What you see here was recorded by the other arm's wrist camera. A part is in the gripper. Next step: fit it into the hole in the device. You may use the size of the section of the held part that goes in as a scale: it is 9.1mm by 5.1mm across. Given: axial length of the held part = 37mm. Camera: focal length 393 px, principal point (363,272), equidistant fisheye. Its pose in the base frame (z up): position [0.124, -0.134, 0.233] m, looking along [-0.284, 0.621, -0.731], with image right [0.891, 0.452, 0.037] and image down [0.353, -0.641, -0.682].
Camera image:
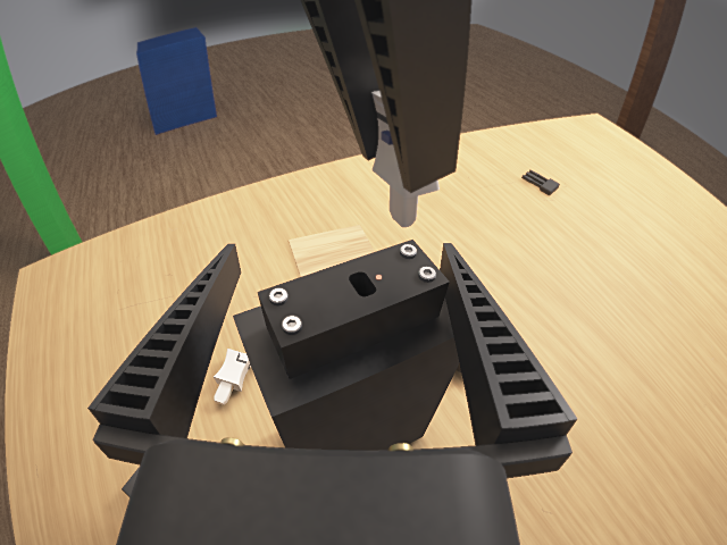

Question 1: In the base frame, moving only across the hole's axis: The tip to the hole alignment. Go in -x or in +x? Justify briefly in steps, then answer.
Move right ≈ -10.2 mm, along [0.93, 0.36, 0.00]
Move away from the camera ≈ -7.0 mm, along [-0.36, 0.93, 0.00]
x: -10.2 × 0.93 + -7.0 × -0.36 = -7.0 mm
Final answer: -x
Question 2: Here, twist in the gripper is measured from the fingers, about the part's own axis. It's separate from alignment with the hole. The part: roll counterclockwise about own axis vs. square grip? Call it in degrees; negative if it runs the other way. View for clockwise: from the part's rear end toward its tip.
0
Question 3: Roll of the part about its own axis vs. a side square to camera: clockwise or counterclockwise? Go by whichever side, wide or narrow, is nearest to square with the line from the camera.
counterclockwise
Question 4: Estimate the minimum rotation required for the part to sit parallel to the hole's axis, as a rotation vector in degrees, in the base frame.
[3, 5, 0]
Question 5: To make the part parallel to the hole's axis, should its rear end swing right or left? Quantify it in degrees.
right, 3°
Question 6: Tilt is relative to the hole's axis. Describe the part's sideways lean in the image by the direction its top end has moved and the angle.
Left, 3°
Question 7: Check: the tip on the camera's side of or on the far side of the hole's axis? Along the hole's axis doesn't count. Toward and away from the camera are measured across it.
far side
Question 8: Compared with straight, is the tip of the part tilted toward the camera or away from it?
The tip is tilted 5° toward the camera.
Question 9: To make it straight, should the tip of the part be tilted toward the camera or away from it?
The tip should be tilted 5° away from the camera.
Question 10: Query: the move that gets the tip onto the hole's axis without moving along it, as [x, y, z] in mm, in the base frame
[-7.0, -10.2, 0.0]
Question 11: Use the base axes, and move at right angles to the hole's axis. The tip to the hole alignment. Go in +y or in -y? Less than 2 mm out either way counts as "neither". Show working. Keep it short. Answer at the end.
Move right ≈ -10.2 mm, along [0.93, 0.36, 0.00]
Move away from the camera ≈ -7.0 mm, along [-0.36, 0.93, 0.00]
y: -10.2 × 0.36 + -7.0 × 0.93 = -10.2 mm
Final answer: -y
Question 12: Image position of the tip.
(402,221)
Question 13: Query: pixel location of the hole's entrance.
(362,283)
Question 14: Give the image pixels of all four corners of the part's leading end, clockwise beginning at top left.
(390,216), (401,213), (413,225), (402,228)
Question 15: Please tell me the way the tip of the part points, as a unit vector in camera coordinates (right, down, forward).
[0.01, 0.74, 0.67]
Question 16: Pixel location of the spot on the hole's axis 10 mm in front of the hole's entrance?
(363,261)
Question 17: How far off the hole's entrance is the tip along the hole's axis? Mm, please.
21.5 mm
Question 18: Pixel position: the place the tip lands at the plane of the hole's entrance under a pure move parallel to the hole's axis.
(395,271)
